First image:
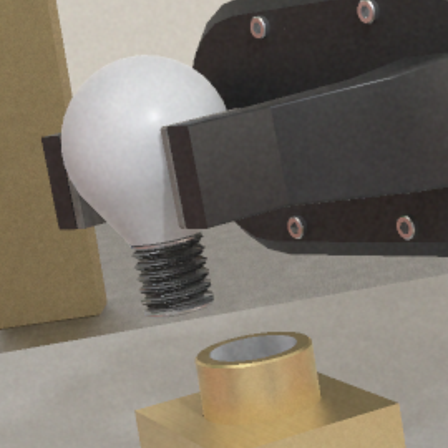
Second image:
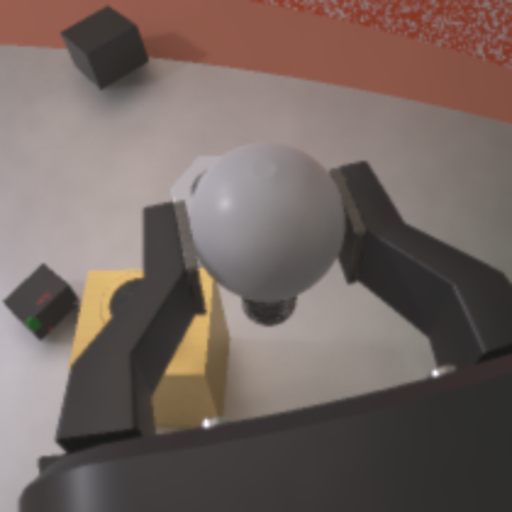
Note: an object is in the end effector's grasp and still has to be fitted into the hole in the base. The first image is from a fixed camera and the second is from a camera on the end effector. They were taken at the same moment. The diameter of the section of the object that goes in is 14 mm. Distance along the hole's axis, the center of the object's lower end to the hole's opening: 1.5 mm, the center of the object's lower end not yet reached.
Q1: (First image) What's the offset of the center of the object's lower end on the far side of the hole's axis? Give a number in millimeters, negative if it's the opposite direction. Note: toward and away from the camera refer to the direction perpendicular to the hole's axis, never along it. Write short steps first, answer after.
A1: The first image: bottom at [179, 309], hole at [253, 347]
The second image: bottom at [269, 302], hole at [136, 302]
Let g be the gap along the axis, d the offset away from the first image's camera, and s the offset to the right in the first image
s ≈ -11.8 mm
In the first image it looks 9.4 mm out along the axis: 0.97 g + 0.25 d + 0.01 s = 9.4
In the second image it looks -14.6 mm out along the axis: 0.54 g - 0.66 d - 0.52 s = -14.6
Solving: g = 1.4 mm, d = 32.6 mm
Answer: 32.6
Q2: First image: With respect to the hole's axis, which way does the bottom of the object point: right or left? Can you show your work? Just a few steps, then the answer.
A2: Bottom at [179, 309]
30 mm back along its center line: [149, 152]
If it were straight, that would be at [153, 152]
The difference has a component of 4.5 px left
At about 5.4 px/mm, that's 4.5 / 5.4 = 0.8 mm
Its rear end leans asin(0.8 / 30) = 2° that way, so its bottom points right
Answer: Right
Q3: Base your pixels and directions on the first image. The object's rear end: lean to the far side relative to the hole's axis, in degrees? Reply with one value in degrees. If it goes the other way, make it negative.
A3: 2
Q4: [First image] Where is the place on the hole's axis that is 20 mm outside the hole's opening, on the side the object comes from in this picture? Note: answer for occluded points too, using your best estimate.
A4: [234, 232]
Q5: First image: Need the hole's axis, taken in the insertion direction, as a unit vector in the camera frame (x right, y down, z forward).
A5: [0.15, 0.98, 0.11]
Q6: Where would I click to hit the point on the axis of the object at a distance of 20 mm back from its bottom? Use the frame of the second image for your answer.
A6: [268, 256]
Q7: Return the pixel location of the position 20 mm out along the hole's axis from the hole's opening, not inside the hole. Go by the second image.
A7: [116, 260]
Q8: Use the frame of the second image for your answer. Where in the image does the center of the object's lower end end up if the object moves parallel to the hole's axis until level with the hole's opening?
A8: [269, 305]
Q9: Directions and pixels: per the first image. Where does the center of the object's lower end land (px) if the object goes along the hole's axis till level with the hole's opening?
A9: [180, 316]
